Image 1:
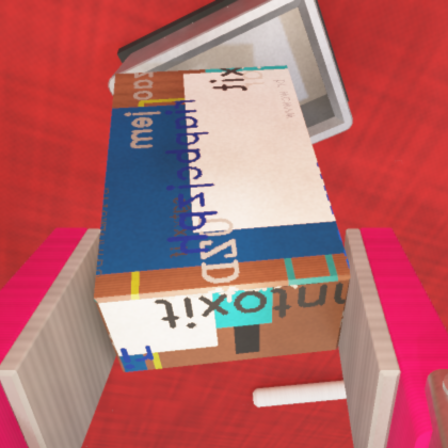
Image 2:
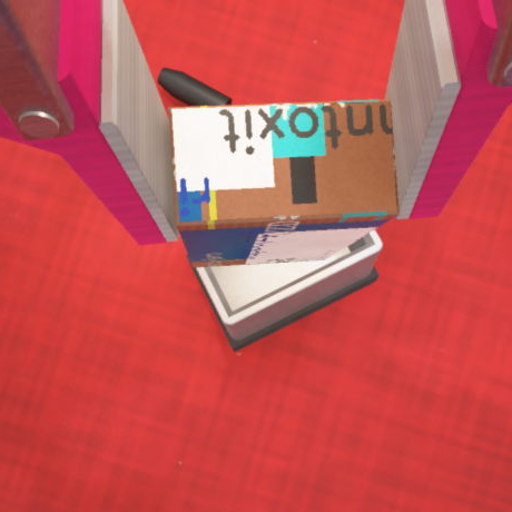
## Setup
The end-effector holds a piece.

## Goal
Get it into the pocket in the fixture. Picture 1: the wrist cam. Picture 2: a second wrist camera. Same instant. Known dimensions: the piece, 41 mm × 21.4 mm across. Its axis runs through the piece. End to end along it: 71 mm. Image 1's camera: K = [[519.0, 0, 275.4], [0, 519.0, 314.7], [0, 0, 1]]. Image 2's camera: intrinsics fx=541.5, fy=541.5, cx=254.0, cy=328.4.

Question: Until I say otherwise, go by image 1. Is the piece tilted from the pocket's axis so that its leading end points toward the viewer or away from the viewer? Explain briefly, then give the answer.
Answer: If it were straight, the piece would be seen about 18° from end-on
It's seen about 30° from end-on
Its tail end leans 30 - 18 = 12° away from the viewer, so its leading end points toward the viewer
Answer: toward
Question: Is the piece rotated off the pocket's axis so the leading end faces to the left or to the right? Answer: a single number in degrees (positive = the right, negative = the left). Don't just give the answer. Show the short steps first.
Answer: Leading end at [206, 109]
50 mm back along its center line: [220, 245]
If it were straight, that would be at [184, 196]
The difference has a component of 45.0 px to the right
At about 5.33 px/mm, that's 45.0 / 5.33 = 8.4 mm
Its tail end leans asin(8.4 / 50) = 10° that way, so its leading end points to the left
Answer: -10
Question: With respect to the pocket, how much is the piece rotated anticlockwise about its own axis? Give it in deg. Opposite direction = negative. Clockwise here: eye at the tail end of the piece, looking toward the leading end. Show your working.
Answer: Across its leading end, its midline runs from [127, 113] to [282, 104]
Matched to the pocket, that would run from [139, 140] to [277, 76]
So it's rolled about 23° clockwise
Answer: -23
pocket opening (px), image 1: [233, 104]
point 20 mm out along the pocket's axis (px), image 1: [230, 131]
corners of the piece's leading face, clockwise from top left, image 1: [118, 74], [283, 66], [281, 138], [135, 148]
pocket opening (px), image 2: [279, 238]
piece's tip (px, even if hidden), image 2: [257, 230]
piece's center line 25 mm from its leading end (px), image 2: [264, 213]
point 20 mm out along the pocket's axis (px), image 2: [278, 211]
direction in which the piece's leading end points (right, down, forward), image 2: [-0.07, 0.00, 1.00]
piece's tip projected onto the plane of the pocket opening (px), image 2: [258, 237]
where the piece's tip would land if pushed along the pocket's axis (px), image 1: [208, 102]
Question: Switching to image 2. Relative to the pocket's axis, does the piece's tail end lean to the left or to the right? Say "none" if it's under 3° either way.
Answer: right
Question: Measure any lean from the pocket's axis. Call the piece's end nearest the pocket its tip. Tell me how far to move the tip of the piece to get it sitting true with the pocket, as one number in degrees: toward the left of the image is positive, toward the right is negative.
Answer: -6°
